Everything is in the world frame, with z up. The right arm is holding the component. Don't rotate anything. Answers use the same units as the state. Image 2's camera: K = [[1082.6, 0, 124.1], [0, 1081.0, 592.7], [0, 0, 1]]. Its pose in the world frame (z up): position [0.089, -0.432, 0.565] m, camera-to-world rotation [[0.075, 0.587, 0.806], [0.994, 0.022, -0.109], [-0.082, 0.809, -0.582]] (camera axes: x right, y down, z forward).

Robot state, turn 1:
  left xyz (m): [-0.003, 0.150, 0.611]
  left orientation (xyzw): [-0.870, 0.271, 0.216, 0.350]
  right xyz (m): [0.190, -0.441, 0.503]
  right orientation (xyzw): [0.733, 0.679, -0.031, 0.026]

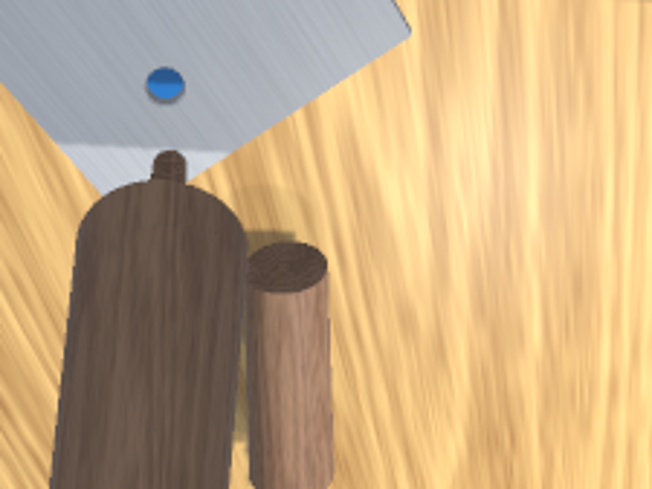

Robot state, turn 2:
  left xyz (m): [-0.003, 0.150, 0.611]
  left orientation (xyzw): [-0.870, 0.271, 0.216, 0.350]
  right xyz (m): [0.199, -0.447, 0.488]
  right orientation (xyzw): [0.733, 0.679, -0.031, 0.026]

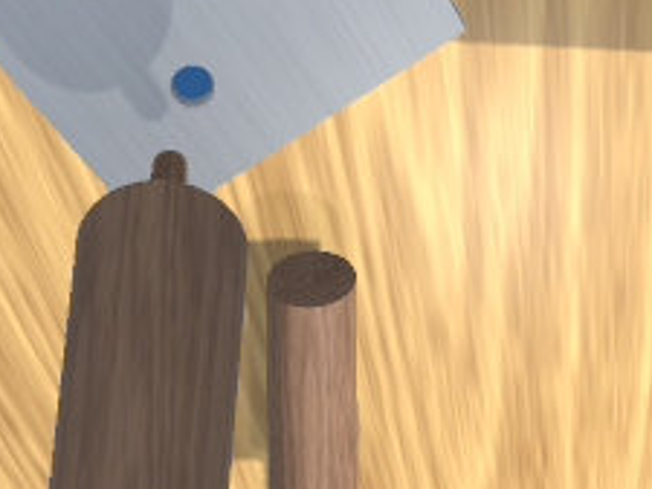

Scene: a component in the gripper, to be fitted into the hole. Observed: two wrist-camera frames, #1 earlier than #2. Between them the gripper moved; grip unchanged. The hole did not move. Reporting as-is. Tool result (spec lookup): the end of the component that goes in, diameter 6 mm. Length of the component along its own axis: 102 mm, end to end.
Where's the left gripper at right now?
[-0.003, 0.150, 0.611]
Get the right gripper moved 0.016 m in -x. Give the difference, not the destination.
[-0.016, 0.000, 0.000]
